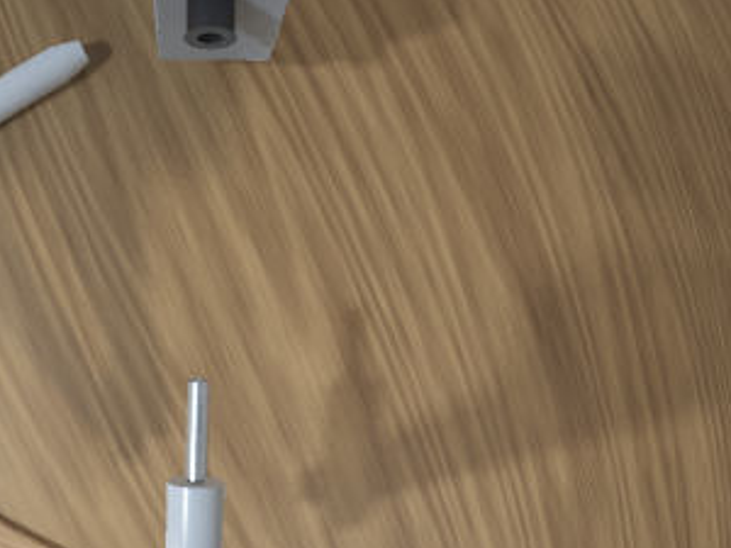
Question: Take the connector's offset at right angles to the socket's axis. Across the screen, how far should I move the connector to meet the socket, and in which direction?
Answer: 1.7 mm to the right

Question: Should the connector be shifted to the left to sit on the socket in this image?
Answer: No

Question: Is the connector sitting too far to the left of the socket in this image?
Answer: Yes

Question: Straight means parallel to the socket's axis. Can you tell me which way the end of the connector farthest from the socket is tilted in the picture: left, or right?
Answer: Left

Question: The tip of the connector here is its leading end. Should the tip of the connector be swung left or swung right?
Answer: It should be swung left.

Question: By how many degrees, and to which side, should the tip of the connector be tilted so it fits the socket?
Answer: 3° to the left

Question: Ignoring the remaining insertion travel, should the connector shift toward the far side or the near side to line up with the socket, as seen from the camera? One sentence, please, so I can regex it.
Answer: It should shift toward the near side.

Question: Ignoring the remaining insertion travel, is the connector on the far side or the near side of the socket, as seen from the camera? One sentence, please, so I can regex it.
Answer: It is on the far side.

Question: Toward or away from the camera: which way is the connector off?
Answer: Away from the camera
